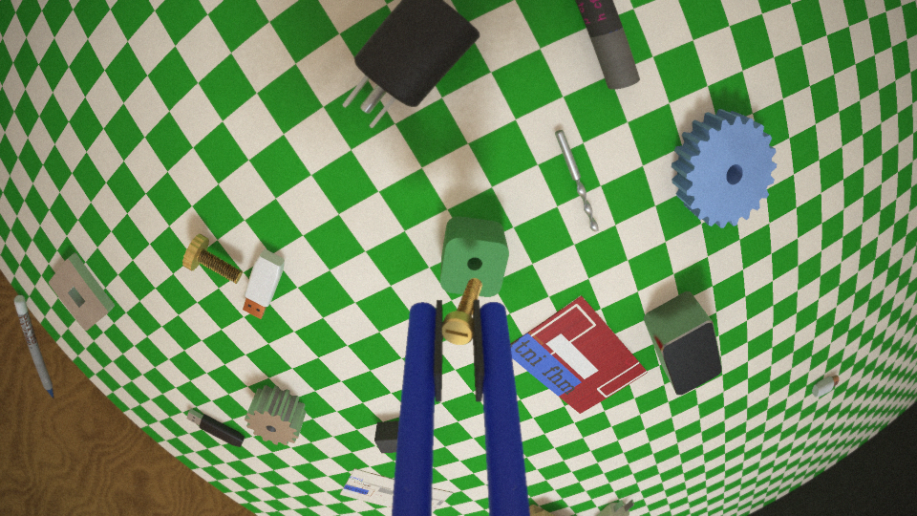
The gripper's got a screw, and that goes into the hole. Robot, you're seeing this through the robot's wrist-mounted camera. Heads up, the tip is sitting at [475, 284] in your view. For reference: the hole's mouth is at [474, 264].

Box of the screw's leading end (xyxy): [468, 277, 482, 290]
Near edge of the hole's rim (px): [474, 257]
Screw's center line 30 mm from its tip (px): [457, 330]
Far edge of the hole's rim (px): [475, 270]
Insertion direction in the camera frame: [-0.01, -0.49, 0.87]
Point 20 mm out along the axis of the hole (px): [477, 290]
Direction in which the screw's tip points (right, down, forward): [0.23, -0.46, 0.85]
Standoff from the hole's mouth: 15.0 mm
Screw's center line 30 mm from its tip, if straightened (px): [479, 333]
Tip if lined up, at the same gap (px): [476, 283]
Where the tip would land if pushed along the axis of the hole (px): [473, 264]
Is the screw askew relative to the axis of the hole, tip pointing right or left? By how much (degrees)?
Right, 13.8 deg
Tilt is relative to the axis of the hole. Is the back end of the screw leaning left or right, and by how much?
Left, 13.8°
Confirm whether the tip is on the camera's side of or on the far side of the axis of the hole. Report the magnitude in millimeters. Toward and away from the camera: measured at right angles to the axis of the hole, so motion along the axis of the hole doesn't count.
Far side, 0.2 mm
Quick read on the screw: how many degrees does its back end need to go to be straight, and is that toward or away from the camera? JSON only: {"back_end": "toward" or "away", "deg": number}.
{"back_end": "away", "deg": 2.5}
